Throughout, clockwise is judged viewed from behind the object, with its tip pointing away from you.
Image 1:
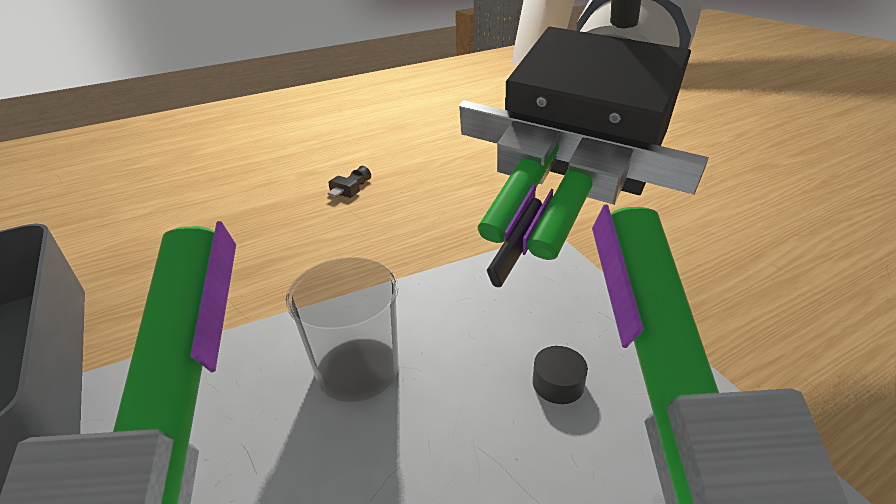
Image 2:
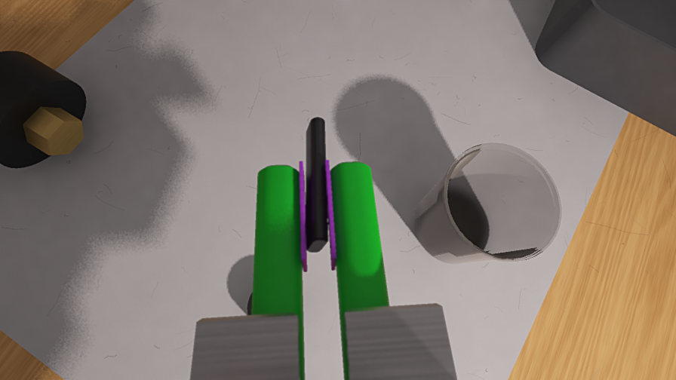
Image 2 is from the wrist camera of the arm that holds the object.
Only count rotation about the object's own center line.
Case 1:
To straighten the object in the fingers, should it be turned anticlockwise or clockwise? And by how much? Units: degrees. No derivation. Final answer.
anticlockwise, 17°
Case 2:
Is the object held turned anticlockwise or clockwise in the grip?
clockwise
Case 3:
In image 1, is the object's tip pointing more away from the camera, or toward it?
toward
